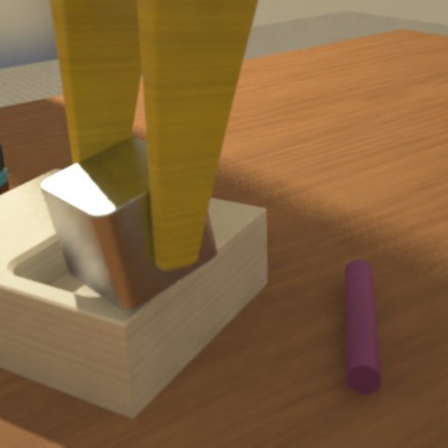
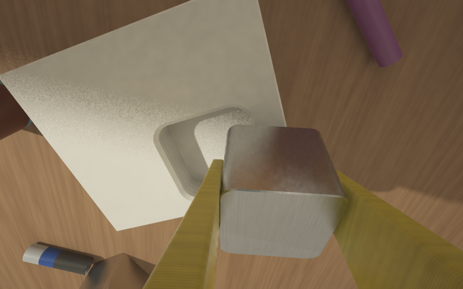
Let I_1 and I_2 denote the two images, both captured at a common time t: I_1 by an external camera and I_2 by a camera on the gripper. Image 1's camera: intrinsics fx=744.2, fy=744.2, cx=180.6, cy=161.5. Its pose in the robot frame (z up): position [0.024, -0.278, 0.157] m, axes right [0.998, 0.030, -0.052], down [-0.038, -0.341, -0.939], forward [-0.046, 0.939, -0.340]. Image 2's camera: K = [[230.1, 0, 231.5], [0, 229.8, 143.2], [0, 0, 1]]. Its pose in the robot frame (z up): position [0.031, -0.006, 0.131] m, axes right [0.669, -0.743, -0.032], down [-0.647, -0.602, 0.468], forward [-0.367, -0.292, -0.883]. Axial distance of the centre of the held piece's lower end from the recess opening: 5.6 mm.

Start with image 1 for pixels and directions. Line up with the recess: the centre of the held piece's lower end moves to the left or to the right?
Left
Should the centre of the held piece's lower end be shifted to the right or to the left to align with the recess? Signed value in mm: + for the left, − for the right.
17.0
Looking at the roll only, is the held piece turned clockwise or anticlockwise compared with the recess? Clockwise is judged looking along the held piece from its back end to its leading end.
Clockwise
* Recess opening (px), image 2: [213, 159]
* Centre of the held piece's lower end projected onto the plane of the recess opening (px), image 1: [143, 276]
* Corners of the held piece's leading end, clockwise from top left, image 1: [65, 271], [153, 219], [222, 252], [128, 314]
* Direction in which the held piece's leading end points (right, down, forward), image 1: [0.21, 0.88, 0.43]
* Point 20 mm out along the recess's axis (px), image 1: [87, 204]
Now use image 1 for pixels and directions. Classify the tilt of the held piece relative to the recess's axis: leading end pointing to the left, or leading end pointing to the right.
Right
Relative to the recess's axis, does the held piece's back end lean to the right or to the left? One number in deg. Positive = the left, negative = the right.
10
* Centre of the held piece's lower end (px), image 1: [142, 262]
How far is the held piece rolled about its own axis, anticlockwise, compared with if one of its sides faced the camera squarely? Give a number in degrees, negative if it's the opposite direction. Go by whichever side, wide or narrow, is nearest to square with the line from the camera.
27
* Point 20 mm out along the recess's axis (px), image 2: [208, 184]
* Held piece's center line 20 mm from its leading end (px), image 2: [272, 195]
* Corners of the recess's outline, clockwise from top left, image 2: [151, 131], [244, 103], [269, 184], [189, 202]
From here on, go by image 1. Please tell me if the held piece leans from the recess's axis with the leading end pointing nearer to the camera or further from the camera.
Further
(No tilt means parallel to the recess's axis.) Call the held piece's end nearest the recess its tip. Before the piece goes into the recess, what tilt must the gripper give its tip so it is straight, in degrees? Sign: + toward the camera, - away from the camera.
+5°
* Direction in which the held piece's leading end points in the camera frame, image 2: [0.05, -0.63, 0.78]
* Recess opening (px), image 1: [92, 255]
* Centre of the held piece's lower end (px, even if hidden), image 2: [269, 161]
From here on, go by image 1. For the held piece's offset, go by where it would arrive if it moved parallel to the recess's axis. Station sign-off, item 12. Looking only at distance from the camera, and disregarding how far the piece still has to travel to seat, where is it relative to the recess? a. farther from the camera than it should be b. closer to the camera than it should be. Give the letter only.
b
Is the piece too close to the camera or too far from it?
Too close
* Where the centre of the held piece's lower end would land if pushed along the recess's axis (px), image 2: [267, 154]
